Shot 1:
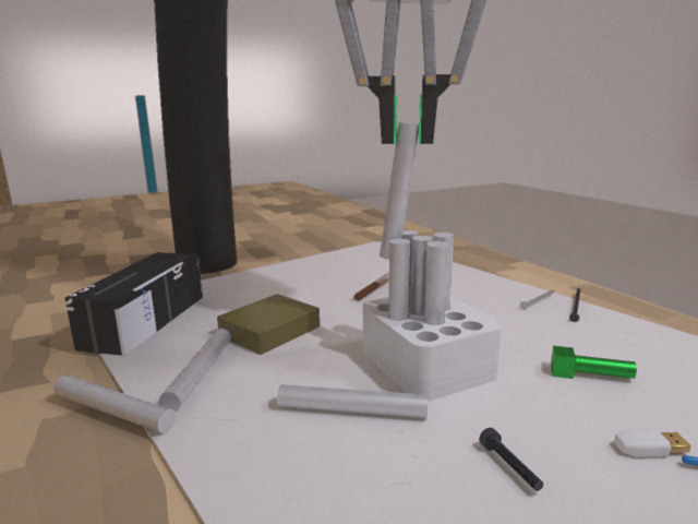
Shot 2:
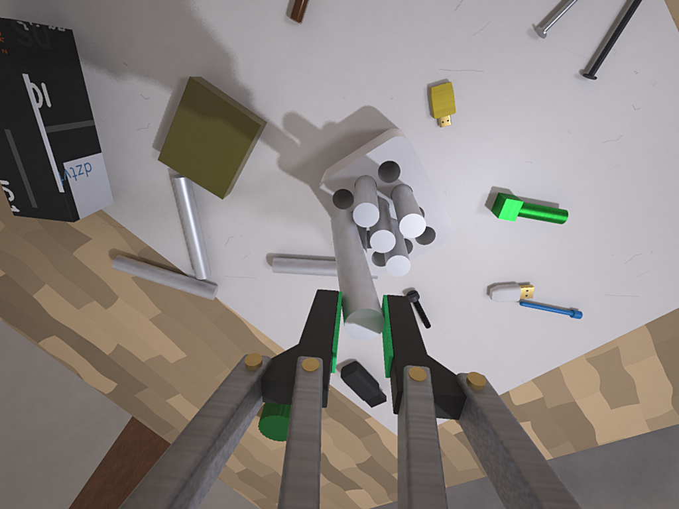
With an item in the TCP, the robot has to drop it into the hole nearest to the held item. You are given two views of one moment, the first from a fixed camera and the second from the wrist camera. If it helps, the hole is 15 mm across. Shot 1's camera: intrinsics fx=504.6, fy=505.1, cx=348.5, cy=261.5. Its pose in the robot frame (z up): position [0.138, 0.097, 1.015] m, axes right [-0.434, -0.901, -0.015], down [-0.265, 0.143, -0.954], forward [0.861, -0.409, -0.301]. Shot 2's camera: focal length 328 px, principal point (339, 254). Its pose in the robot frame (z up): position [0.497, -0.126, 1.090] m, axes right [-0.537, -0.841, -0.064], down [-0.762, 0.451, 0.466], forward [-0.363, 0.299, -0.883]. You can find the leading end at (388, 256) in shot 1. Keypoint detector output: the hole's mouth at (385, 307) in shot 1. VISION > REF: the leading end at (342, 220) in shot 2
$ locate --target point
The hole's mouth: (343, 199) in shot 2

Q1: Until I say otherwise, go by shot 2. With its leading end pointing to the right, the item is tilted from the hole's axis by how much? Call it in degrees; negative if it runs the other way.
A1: -8
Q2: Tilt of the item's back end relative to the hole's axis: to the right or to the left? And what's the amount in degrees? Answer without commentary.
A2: Right, 8°
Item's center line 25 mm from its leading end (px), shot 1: (394, 223)
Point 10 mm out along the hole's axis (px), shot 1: (386, 295)
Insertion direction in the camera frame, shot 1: [0.01, 0.95, 0.30]
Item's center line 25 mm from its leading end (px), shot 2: (346, 238)
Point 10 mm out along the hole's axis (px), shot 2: (342, 204)
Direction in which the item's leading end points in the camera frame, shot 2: [-0.07, -0.47, 0.88]
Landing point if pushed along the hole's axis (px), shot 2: (345, 199)
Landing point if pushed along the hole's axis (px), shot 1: (388, 307)
